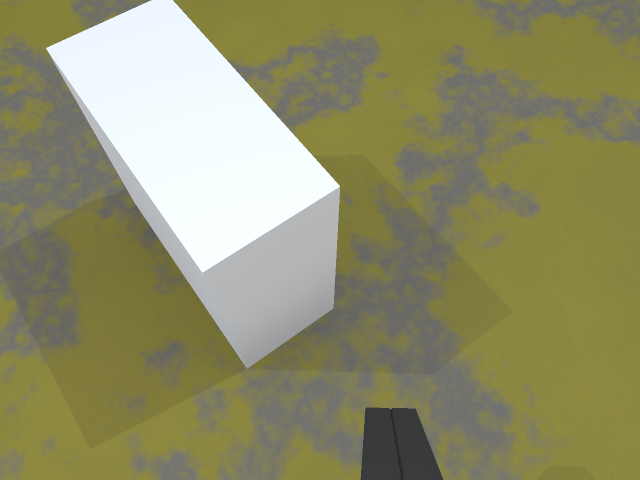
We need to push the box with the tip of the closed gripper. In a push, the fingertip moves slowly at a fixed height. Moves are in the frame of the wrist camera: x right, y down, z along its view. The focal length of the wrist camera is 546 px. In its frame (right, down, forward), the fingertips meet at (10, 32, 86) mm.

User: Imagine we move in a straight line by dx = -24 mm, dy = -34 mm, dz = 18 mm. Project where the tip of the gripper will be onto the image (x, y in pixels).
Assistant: (247, 227)

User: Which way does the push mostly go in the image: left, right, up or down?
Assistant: up

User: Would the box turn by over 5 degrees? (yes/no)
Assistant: no
